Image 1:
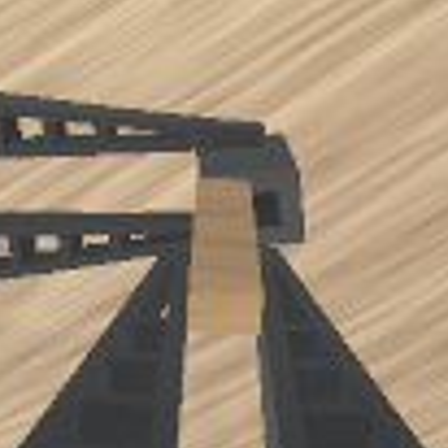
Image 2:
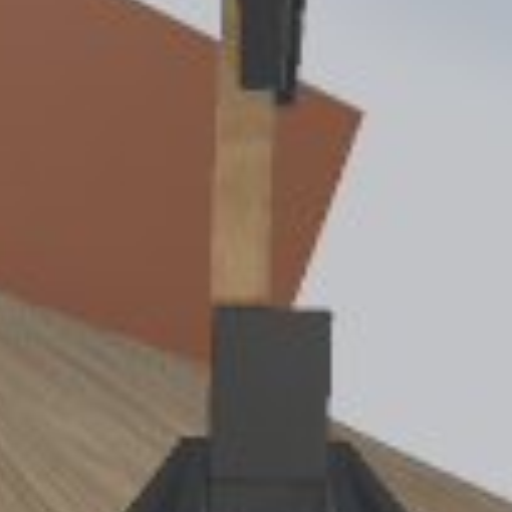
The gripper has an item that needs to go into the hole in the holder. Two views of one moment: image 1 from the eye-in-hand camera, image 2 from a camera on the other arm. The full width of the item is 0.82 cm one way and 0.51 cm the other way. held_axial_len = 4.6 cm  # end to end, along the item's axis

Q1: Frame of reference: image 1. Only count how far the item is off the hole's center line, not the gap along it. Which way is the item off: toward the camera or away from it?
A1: Toward the camera, 3.9 mm.
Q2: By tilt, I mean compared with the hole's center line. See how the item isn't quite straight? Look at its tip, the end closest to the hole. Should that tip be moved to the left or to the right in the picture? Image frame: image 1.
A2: Left
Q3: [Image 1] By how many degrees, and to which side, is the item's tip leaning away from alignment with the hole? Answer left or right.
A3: 2 degrees, right
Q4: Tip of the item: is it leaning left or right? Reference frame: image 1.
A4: Right.
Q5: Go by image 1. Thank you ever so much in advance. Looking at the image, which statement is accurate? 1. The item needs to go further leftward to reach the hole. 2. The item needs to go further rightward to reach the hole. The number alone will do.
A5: 2
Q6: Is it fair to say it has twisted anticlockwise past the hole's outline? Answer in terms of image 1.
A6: No
